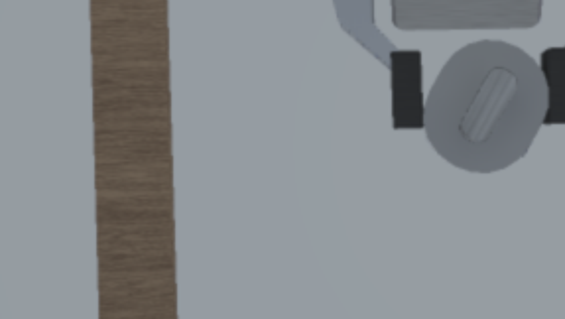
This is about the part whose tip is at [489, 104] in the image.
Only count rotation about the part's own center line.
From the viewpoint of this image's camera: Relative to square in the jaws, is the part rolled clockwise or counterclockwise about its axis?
clockwise
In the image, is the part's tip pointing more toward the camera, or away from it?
toward
